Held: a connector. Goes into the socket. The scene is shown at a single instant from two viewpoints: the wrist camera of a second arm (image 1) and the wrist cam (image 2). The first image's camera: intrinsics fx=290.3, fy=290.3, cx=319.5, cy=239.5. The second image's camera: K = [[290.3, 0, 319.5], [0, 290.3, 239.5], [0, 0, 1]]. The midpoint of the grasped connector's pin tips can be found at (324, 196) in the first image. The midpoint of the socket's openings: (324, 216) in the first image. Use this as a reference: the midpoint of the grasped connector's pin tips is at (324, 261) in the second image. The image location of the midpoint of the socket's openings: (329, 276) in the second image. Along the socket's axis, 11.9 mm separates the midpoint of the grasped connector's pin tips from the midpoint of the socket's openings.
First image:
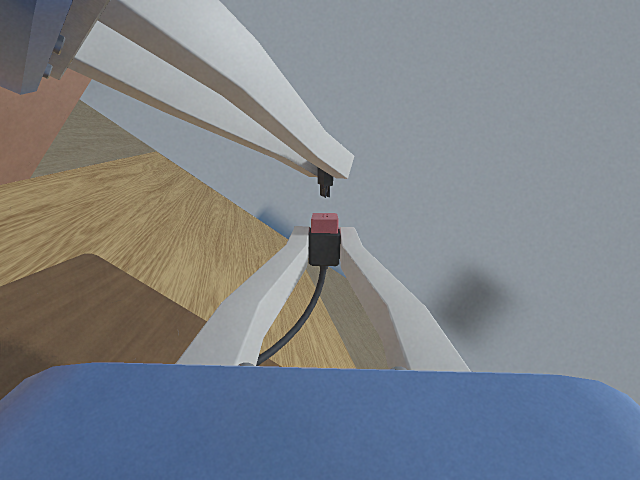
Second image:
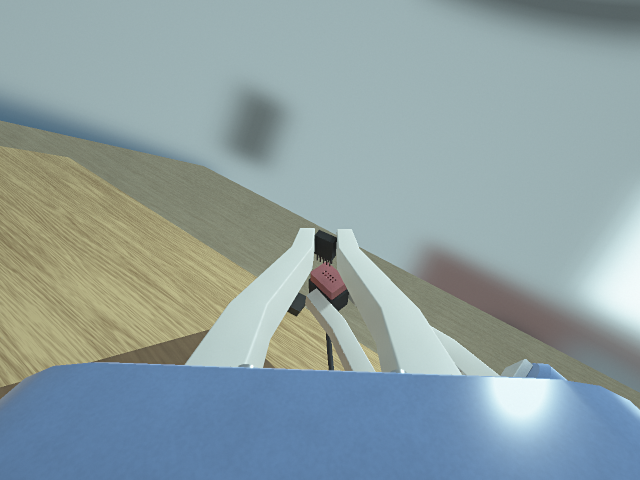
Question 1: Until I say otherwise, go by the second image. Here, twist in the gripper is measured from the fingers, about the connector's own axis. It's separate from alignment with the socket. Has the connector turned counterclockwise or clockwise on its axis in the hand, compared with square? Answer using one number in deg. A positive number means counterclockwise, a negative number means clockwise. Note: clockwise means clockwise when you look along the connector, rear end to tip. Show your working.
Across its tip, its midline runs from (317, 258) to (331, 265)
Square in the fingers, that would run from (316, 261) to (332, 262)
So it's rolled about 29° clockwise
=> -29

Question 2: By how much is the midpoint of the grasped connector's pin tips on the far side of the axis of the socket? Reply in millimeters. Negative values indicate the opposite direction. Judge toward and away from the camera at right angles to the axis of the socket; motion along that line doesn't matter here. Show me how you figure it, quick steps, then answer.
The second image: tip at (324, 261), socket at (329, 276)
The first image: tip at (324, 196), socket at (324, 216)
Let g be the gap along the axis, d the offset away from the second image's camera, and s the offset to the right in the second image
s ≈ -3.7 mm
In the second image it looks 9.9 mm out along the axis: 0.61 g + 0.79 d + 0.01 s = 9.9
In the first image it looks 12.5 mm out along the axis: 0.99 g + 0.12 d - 0.12 s = 12.5
Solving: g = 11.8 mm, d = 3.5 mm
=> 3.5

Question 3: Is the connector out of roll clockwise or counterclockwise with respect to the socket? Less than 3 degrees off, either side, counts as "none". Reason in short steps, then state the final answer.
Across its tip, its midline runs from (317, 258) to (331, 265)
Matched to the socket, that would run from (319, 257) to (329, 266)
So it's rolled about 18° counterclockwise
=> counterclockwise

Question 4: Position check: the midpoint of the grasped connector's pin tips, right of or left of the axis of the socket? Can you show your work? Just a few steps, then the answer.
Tip at (324, 261), socket at (329, 276)
Gap along the axis ≈ 11.9 mm
Pushed straight in, it lands at (324, 272)
Its miss has a component of 5.2 px left
Scale that way ≈ 1.39 px/mm
Offset = 5.2 / 1.39 = 3.7 mm
=> left
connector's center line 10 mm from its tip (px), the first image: (325, 180)
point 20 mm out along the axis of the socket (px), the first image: (325, 184)
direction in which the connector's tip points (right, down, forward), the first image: [-0.02, 0.96, 0.28]
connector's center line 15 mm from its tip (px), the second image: (325, 247)
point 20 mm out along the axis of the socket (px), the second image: (329, 258)
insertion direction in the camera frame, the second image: [-0.01, 0.71, 0.71]
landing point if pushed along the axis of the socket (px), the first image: (324, 214)

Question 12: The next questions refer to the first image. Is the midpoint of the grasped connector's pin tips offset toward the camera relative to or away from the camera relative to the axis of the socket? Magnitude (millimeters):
5.1 mm away
